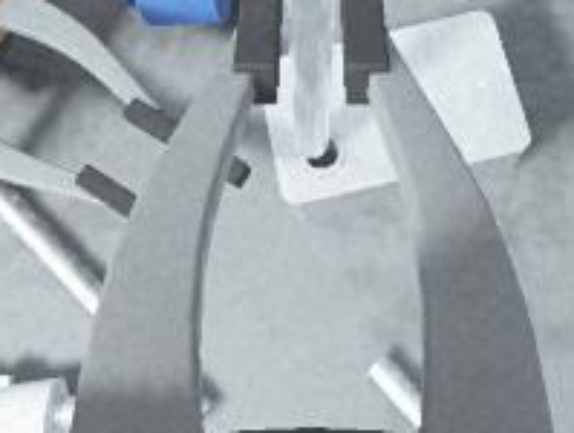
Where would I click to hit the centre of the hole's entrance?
(321, 151)

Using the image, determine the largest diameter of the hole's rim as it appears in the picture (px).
35 px

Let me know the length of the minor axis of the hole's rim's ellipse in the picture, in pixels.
34 px

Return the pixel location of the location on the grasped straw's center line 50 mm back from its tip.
(311, 65)

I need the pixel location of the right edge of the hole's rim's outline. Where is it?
(338, 151)

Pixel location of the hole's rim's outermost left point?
(304, 152)

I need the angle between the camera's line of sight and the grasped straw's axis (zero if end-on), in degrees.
18°

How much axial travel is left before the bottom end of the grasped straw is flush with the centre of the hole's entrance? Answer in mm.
Hard to tell from nearly end-on: about 0 to 12 mm. A side view would settle it.

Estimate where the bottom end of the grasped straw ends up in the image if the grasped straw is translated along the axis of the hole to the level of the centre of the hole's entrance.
(313, 146)

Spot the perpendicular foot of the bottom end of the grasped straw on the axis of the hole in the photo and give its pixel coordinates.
(319, 147)

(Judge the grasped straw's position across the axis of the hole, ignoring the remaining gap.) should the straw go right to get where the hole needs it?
yes

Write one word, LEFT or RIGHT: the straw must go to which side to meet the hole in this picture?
RIGHT

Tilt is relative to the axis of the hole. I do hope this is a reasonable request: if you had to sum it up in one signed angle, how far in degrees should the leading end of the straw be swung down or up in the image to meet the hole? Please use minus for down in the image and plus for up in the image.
+7°

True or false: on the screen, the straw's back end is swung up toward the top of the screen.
True

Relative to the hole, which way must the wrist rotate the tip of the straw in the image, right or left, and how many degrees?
Right, 6 degrees

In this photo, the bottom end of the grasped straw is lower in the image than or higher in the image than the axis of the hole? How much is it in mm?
Higher, 1.4 mm
